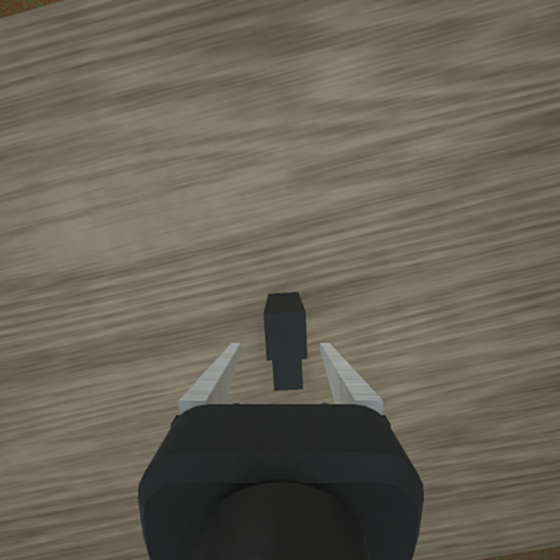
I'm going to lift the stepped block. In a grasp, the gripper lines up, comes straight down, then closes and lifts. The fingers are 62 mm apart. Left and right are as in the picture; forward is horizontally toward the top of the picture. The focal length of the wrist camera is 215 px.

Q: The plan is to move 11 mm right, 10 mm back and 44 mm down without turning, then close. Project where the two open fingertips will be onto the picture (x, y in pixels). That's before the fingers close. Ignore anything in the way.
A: (260, 334) and (322, 334)

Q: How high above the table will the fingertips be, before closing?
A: 39 mm

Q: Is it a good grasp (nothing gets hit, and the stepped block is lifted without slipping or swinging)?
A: Yes
